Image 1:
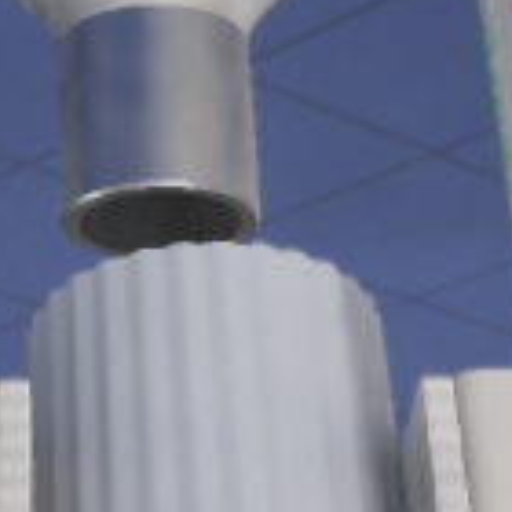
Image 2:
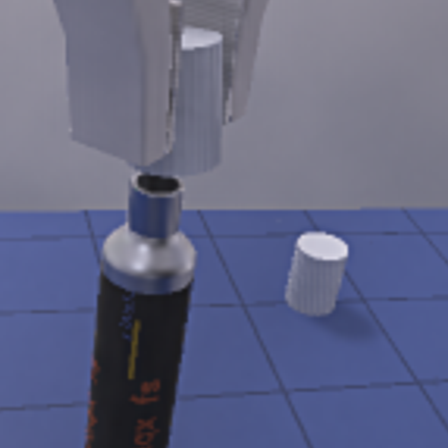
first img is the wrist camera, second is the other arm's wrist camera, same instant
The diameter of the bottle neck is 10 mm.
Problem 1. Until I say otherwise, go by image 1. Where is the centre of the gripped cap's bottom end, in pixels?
(204, 336)
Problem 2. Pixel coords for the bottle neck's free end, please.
(160, 224)
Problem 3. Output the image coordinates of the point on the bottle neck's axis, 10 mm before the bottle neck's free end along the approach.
(170, 446)
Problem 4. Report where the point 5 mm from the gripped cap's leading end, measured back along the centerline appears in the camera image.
(212, 442)
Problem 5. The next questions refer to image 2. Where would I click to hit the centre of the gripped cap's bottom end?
(174, 159)
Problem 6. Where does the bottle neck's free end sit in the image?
(157, 182)
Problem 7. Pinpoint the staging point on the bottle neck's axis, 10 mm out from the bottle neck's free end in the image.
(163, 133)
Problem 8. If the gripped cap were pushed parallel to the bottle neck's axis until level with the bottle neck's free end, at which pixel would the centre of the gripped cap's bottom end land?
(171, 182)
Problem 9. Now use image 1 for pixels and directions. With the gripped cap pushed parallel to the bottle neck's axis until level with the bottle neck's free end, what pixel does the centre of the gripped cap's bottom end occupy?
(198, 236)
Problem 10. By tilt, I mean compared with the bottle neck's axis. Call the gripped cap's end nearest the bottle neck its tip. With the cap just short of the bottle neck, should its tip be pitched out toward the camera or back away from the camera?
Out toward the camera
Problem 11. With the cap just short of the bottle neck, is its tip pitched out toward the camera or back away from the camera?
Back away from the camera
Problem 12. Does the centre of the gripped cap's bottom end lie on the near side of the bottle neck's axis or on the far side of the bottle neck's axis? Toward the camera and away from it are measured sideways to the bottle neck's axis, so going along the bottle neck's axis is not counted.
Far side
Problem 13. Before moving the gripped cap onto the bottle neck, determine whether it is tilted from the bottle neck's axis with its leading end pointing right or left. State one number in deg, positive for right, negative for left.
-1
